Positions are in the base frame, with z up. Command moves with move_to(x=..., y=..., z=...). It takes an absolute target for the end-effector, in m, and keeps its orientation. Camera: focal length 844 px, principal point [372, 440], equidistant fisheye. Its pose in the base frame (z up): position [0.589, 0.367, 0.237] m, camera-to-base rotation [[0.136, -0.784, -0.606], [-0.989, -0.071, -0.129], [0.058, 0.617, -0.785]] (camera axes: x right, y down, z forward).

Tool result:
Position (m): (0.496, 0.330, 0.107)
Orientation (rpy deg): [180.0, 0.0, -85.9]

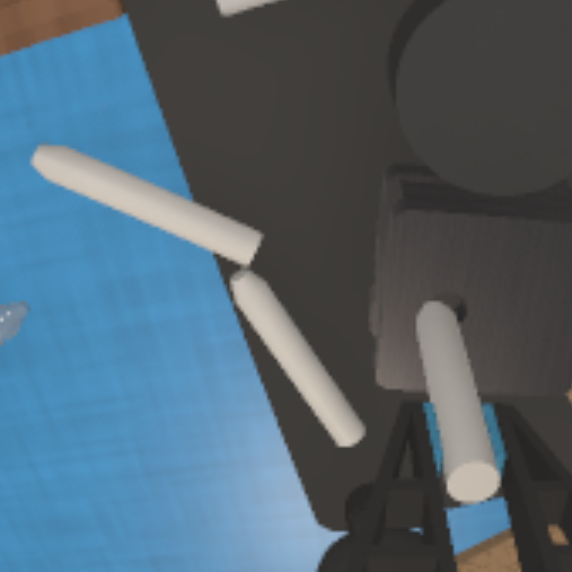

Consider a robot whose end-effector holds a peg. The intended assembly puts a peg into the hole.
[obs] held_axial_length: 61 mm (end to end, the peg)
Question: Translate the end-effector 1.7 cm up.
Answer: move_to(x=0.496, y=0.330, z=0.124)

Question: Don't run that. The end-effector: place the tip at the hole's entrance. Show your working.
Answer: Now at (0.496, 0.330, 0.107)
Move by (0.000, -0.003, 0.000)
x: 0.496 + 0.000 = 0.496
y: 0.330 - 0.003 = 0.327
z: 0.107 + 0.000 = 0.107
Answer: move_to(x=0.496, y=0.327, z=0.107)
